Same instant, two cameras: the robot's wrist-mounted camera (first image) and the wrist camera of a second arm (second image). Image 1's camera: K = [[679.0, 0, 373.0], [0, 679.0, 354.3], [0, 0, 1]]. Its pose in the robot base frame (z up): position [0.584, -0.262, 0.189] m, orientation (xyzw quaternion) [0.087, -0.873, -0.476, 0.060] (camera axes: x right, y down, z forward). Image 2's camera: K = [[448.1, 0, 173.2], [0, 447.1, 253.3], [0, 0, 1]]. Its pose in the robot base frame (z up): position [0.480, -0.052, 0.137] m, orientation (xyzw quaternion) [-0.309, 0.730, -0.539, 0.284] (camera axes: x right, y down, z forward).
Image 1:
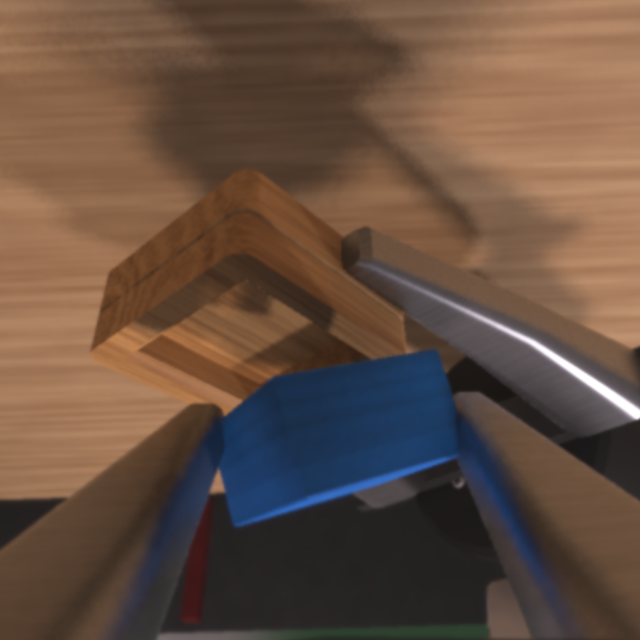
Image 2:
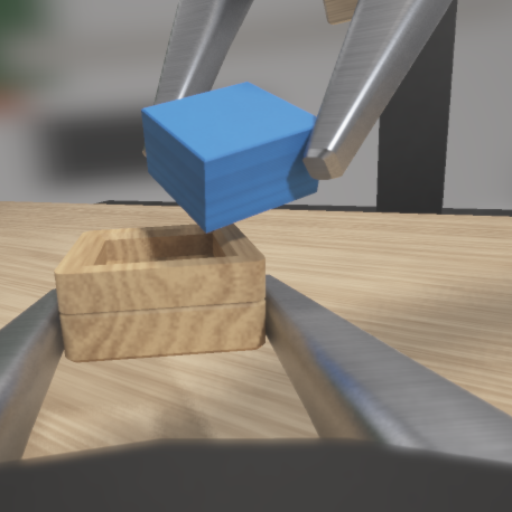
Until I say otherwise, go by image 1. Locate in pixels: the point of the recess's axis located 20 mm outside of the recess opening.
(246, 439)

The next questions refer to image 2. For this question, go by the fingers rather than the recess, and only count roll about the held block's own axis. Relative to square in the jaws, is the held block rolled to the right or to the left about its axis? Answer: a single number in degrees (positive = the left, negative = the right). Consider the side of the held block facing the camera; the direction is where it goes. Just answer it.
28

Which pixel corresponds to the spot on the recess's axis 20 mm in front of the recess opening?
(154, 174)

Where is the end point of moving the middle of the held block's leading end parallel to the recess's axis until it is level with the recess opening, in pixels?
(229, 238)

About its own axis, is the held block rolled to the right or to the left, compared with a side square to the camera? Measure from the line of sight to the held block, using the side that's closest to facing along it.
right

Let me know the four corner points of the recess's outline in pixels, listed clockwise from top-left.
(104, 234), (212, 227), (229, 254), (89, 263)

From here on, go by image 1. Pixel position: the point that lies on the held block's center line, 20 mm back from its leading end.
(347, 488)

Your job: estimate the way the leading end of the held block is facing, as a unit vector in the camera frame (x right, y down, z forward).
[-0.29, -0.93, 0.20]

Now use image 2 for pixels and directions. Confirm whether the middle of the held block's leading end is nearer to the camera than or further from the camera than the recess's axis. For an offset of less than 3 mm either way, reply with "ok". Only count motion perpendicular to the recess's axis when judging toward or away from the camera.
ok

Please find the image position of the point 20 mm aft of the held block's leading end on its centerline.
(229, 116)

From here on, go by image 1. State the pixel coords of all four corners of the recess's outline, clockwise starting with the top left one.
(135, 357), (244, 287), (364, 361), (257, 414)

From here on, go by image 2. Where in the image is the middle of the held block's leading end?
(228, 183)

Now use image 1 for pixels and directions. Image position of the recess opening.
(251, 359)

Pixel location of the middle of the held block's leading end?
(319, 389)

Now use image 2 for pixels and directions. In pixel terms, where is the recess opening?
(159, 243)

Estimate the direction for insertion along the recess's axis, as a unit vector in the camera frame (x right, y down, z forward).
[0.06, 0.97, 0.25]

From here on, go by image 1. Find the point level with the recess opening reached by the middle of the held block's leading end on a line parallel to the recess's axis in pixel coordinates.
(319, 322)

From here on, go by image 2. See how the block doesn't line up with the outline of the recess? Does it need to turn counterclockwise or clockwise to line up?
clockwise

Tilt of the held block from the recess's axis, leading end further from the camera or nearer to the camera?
further

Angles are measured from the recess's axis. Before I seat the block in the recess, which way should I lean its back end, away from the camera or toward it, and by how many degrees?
Away from the camera, by 26 degrees.

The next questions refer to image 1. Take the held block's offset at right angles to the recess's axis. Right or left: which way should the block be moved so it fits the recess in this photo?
left

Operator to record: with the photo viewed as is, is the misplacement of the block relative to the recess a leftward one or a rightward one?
Rightward

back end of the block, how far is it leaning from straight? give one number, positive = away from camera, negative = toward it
+19°

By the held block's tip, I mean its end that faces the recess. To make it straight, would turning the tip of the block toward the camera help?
No
